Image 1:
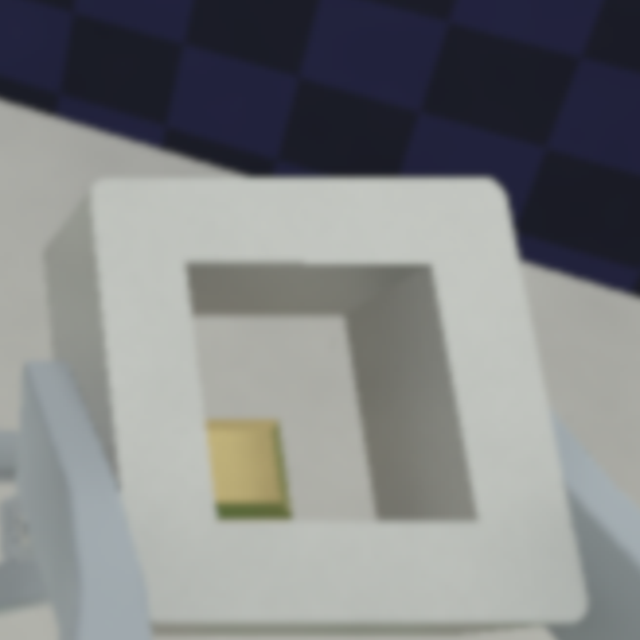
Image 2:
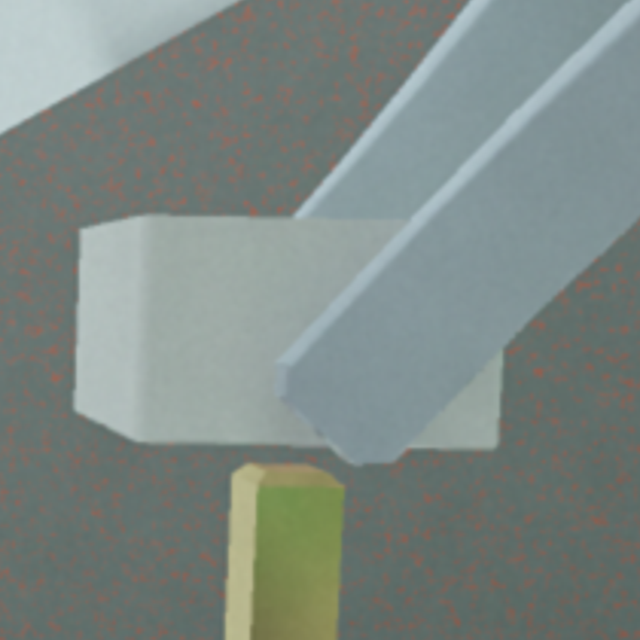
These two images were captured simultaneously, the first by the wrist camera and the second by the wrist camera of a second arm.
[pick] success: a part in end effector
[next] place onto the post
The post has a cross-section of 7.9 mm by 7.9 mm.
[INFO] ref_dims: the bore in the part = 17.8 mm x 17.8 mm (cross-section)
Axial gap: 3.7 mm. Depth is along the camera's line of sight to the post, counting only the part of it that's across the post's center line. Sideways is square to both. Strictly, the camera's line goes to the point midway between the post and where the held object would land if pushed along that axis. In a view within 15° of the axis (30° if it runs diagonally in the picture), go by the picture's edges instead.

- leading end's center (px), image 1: (249, 428)
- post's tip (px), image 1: (241, 466)
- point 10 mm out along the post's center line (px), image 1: (278, 449)
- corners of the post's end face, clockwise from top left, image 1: (202, 430), (271, 430), (281, 502), (210, 502)
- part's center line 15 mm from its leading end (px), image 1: (310, 397)
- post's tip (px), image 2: (287, 468)
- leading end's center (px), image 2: (263, 428)
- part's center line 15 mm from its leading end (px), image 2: (270, 267)
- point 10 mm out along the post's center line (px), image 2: (292, 361)
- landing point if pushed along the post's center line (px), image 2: (261, 467)
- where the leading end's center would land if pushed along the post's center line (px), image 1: (236, 435)

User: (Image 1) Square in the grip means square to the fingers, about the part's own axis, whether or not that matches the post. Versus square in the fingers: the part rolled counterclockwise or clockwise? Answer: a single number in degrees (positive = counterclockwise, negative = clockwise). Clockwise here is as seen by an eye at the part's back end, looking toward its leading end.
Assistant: 0

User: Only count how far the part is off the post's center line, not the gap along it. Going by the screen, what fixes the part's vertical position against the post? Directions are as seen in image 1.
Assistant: Bring it lower
